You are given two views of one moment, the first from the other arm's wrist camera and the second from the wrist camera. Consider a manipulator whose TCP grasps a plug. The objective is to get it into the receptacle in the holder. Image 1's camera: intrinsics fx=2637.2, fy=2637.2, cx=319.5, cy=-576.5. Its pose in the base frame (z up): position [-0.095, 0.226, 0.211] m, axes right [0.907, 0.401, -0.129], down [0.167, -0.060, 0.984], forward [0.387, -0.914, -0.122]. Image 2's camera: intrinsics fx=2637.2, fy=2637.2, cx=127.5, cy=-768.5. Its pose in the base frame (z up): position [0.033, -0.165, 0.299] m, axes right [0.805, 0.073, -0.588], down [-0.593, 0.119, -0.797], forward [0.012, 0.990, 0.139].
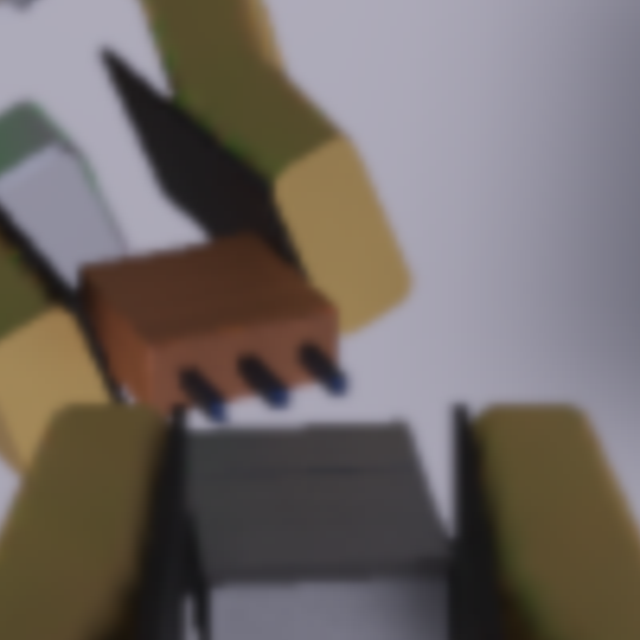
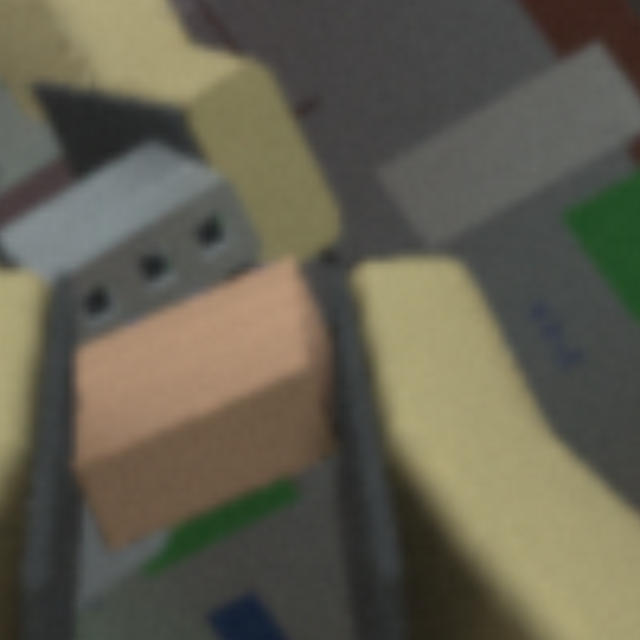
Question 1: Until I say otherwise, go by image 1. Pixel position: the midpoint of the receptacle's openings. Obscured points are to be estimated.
(296, 469)
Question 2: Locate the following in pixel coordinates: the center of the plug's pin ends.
(280, 399)
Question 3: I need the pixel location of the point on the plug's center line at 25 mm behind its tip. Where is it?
(169, 284)
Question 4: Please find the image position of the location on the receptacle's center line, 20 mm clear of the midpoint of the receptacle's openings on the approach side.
(274, 370)
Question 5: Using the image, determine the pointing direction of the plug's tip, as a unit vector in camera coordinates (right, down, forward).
[0.39, 0.06, -0.92]
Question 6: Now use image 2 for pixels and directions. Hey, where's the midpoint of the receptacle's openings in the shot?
(155, 269)
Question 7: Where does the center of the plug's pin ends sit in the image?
(201, 301)
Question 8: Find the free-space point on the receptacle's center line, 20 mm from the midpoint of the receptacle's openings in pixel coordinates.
(225, 317)
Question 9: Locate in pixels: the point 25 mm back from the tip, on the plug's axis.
(207, 454)
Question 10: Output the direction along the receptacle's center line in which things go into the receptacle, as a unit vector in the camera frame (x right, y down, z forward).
[-0.23, 0.20, 0.95]
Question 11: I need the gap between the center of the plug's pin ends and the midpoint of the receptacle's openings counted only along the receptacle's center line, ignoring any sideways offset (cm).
1.36 cm
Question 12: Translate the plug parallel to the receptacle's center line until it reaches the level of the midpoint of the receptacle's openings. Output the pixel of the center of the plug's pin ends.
(155, 269)
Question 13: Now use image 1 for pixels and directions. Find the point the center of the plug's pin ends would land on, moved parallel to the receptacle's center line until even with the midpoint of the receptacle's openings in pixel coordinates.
(296, 469)
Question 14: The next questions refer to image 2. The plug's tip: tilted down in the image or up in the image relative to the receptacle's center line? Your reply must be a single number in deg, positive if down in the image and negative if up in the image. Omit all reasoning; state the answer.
-11
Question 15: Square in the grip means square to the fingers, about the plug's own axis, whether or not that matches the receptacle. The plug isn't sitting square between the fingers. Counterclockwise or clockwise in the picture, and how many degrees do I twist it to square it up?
Clockwise, 22°
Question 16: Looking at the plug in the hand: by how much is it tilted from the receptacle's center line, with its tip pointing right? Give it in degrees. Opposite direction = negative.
+14
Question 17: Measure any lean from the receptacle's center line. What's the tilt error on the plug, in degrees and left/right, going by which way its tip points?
14° right
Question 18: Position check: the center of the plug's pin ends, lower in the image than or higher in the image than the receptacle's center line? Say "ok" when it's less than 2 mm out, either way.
ok
